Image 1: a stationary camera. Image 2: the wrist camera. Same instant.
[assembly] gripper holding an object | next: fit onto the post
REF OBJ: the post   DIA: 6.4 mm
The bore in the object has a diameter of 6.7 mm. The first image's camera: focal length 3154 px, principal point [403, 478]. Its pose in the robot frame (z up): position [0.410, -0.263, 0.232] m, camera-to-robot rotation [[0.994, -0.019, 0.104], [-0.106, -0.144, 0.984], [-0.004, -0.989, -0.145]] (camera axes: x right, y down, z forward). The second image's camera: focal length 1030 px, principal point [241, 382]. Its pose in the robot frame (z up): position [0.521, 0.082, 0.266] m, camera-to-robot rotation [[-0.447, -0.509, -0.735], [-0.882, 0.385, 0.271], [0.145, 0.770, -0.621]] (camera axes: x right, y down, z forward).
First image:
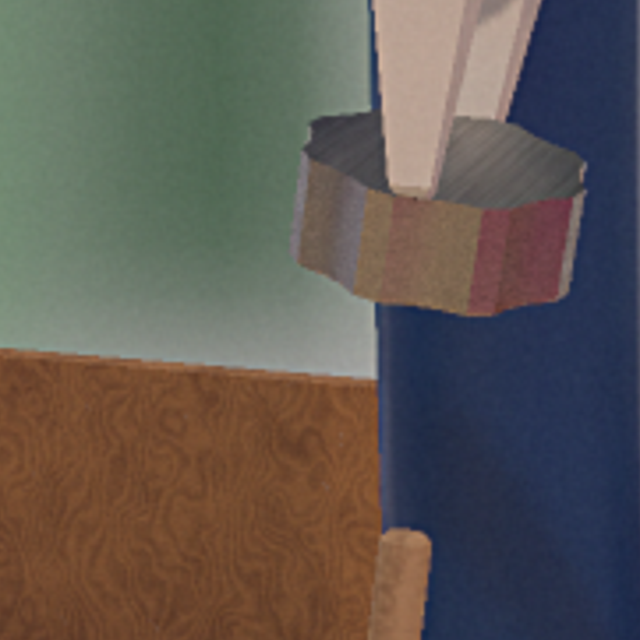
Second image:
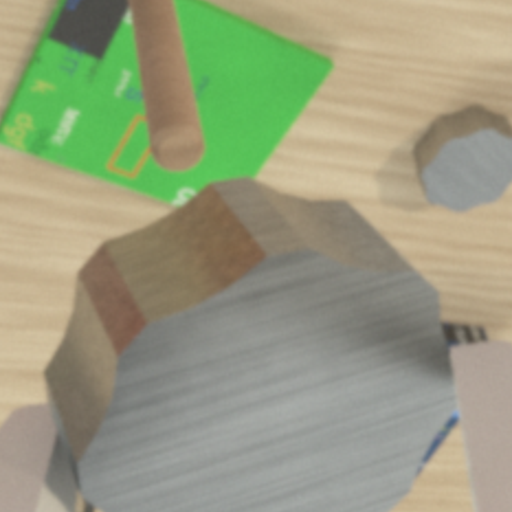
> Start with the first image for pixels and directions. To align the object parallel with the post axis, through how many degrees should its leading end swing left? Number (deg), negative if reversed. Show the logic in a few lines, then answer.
Leading end at [430, 260]
10 mm back along its center line: [441, 181]
If it were straight, that would be at [440, 176]
The difference has a component of 2.1 px right
At about 8.5 px/mm, that's 2.1 / 8.5 = 0.2 mm
Its tail end leans asin(0.2 / 10) = 1° that way, so its leading end points left
So: -1
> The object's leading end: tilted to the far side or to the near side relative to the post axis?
Far side
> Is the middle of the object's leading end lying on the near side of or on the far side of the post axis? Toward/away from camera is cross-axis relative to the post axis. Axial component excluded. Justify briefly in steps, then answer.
The first image: leading end at [430, 260], post at [406, 533]
The second image: leading end at [227, 347], post at [178, 152]
Let g be the gap along the axis, d the offset away from the first image's camera, and s the offset to the right in the first image
s ≈ -1.1 mm
In the first image it looks 32.7 mm out along the axis: 0.98 g + 0.2 d = 32.7
In the second image it looks 1.3 mm across the axis (right is positive): -0.97 d - 0.24 s = 1.3
Solving: g = 33.6 mm, d = -1.1 mm
So: Near side
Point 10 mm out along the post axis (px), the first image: [416, 452]
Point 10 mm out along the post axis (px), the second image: [187, 200]
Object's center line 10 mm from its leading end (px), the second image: [267, 410]
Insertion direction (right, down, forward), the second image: [-0.14, -0.69, 0.71]
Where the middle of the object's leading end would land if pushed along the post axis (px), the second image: [190, 156]
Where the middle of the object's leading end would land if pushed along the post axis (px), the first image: [397, 534]
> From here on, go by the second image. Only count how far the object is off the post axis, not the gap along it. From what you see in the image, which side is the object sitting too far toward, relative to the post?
The right
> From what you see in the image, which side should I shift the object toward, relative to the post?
The left
